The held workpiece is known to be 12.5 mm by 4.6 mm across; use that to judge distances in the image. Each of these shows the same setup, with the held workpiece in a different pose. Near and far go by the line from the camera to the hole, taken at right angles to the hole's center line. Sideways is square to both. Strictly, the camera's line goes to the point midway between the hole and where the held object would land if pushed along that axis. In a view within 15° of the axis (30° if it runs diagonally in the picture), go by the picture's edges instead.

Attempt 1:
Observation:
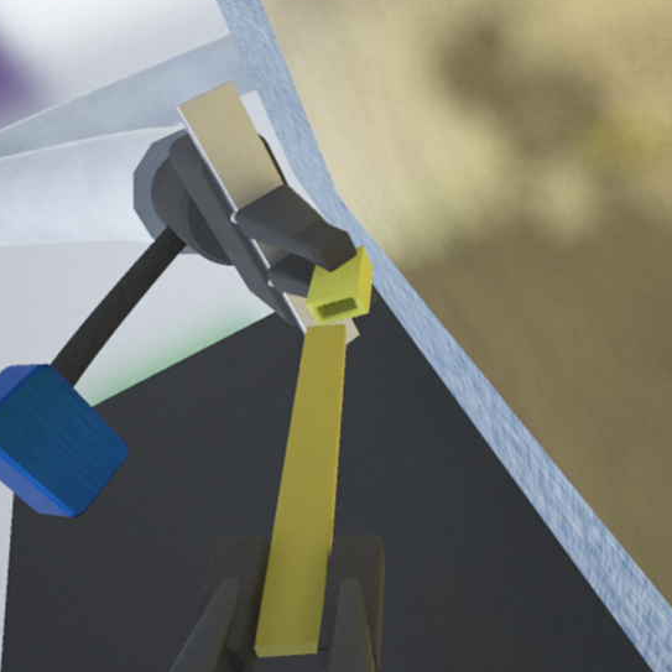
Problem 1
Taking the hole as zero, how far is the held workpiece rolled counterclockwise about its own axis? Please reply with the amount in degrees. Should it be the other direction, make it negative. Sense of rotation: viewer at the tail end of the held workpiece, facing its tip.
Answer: -17

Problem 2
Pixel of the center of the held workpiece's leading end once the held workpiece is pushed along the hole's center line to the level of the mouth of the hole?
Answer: [328, 320]

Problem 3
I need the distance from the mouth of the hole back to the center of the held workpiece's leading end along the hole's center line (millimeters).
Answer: 5.6 mm

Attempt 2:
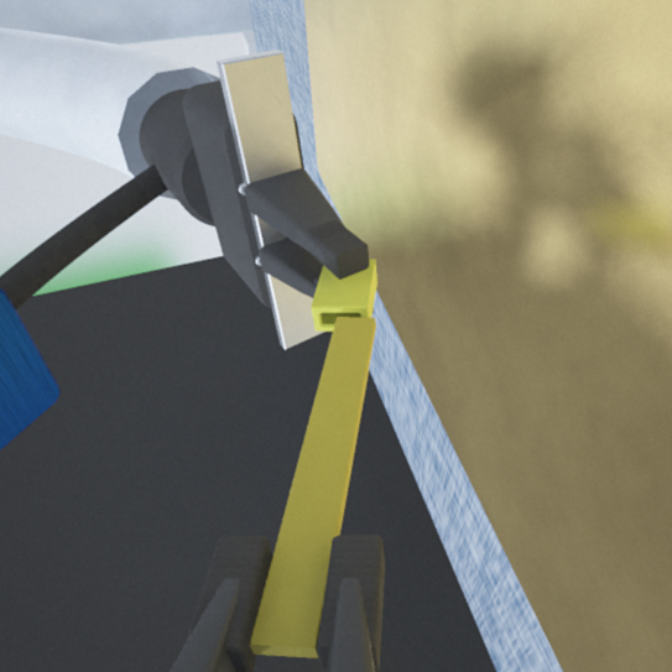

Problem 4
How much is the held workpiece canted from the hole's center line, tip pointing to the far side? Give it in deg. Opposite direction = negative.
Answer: -2

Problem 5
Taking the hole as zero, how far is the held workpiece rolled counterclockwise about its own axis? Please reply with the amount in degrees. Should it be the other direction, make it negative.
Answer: 0

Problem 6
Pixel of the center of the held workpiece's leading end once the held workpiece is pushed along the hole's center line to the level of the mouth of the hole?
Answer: [357, 320]

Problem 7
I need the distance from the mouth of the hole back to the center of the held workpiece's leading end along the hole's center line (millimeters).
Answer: 1.4 mm

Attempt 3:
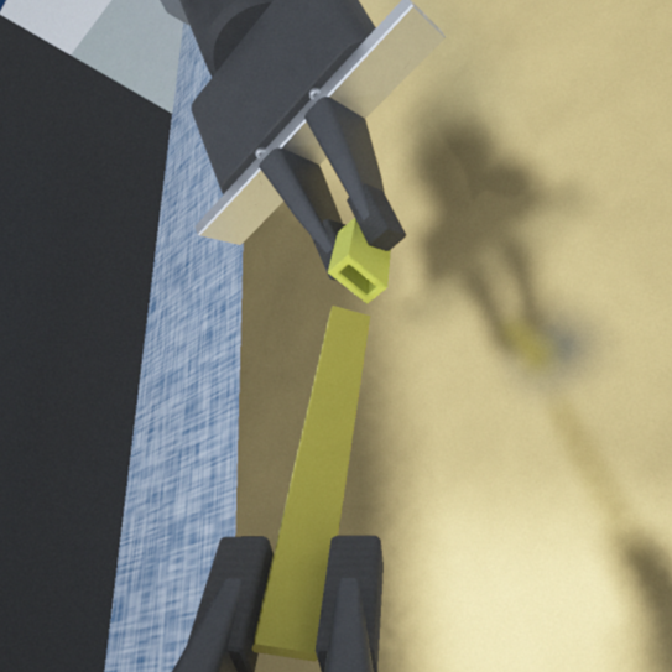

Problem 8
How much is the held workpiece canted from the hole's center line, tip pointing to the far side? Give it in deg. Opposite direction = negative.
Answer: -6

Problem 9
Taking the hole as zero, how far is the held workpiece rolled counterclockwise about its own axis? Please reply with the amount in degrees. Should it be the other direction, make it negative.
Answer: +27

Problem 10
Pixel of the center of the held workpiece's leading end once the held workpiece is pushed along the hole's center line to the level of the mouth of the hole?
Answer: [354, 289]

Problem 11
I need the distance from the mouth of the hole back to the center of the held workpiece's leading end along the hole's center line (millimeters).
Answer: 15.1 mm

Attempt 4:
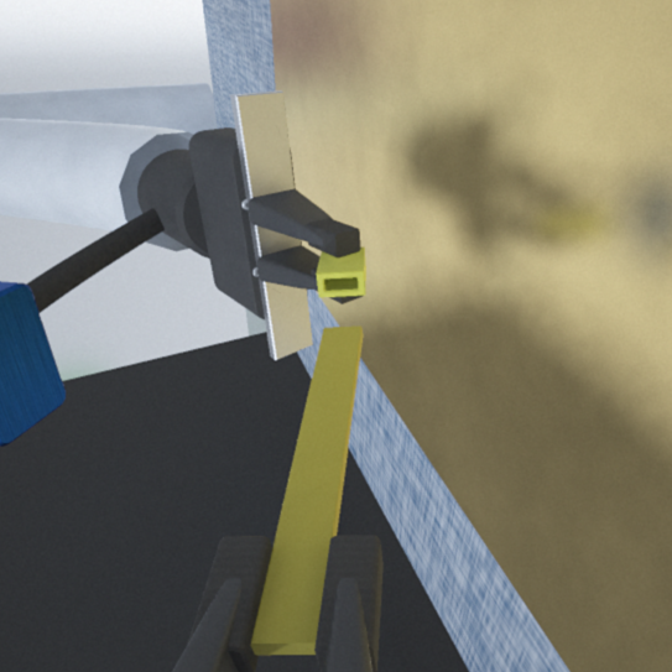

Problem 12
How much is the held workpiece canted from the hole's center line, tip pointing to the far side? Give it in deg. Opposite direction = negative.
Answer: -11

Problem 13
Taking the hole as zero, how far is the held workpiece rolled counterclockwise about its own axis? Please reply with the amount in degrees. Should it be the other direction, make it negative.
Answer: +1

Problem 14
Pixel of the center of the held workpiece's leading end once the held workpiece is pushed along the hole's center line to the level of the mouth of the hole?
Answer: [347, 287]

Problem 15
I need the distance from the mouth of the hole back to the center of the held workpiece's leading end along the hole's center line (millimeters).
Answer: 36.3 mm

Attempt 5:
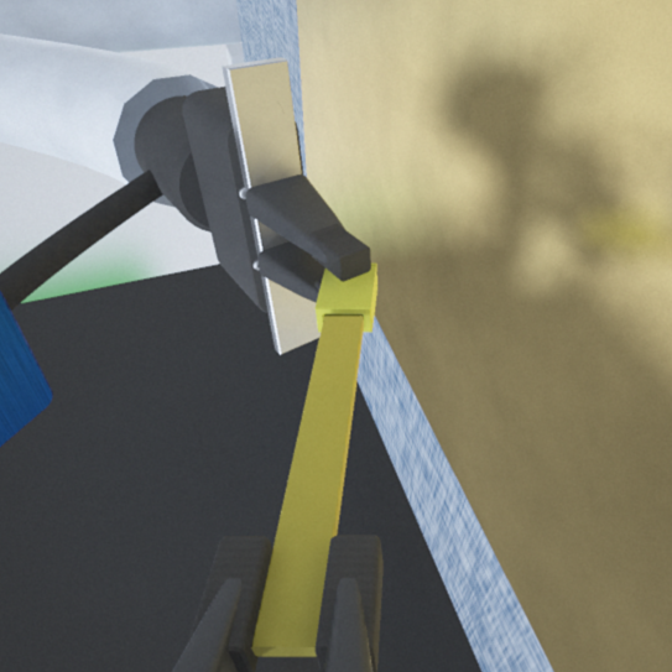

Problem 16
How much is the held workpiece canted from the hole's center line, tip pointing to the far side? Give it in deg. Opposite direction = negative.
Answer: -3

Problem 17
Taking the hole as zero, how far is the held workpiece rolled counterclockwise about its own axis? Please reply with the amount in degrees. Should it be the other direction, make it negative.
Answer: +1

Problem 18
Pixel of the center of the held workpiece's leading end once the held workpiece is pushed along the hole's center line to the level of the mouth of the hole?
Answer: [345, 315]

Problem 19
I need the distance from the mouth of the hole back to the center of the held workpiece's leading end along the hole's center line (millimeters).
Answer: 3.3 mm

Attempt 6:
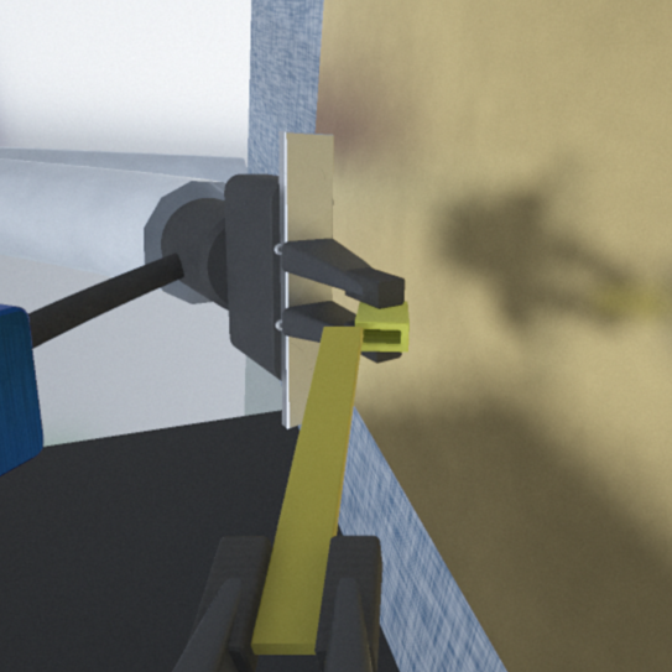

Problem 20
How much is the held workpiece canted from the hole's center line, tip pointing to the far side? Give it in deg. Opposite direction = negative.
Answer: -20

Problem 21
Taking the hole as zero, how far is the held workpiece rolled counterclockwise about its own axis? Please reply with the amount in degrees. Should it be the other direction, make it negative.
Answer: +4

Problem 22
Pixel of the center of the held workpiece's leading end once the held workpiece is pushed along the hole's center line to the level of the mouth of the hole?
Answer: [344, 329]

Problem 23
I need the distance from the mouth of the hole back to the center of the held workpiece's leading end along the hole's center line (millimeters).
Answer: 2.7 mm

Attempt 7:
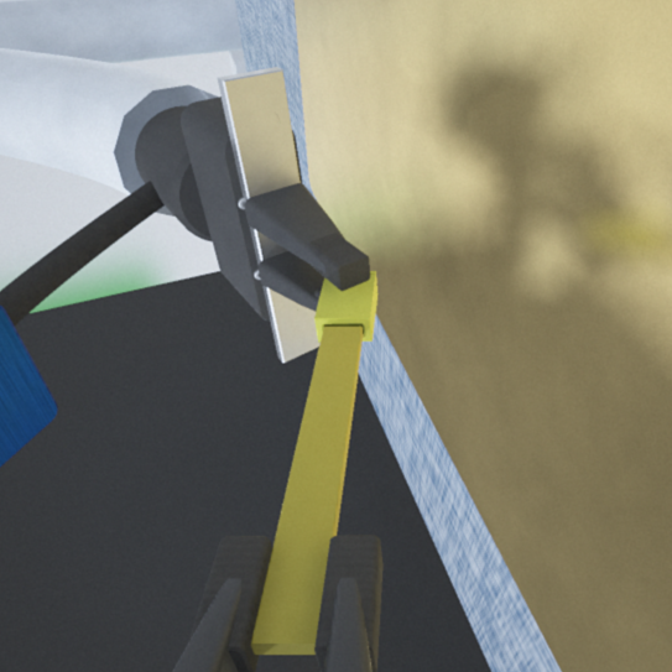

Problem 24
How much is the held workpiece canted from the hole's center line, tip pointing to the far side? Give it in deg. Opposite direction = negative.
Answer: 0

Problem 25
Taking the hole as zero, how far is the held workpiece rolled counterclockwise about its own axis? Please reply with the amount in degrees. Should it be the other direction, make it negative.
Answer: 0

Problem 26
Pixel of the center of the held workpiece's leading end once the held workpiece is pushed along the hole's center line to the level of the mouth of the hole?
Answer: [343, 330]

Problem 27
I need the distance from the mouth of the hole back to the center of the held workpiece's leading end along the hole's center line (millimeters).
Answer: 0.7 mm

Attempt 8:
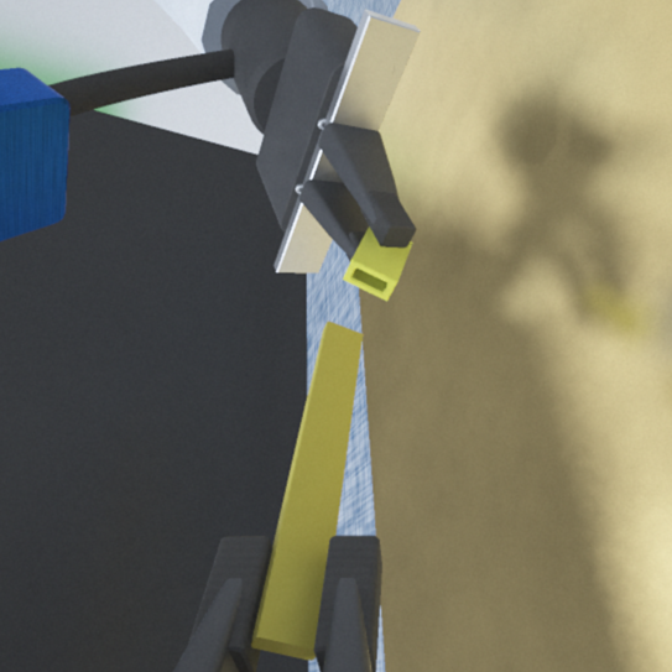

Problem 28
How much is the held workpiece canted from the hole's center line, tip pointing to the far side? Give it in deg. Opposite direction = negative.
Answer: +5

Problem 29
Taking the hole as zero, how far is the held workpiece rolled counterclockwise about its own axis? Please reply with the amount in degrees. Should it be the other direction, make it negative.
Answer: -2

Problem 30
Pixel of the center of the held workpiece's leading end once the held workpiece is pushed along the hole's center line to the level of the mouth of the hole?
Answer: [363, 287]

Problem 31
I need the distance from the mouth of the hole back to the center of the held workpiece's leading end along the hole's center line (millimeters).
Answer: 25.8 mm
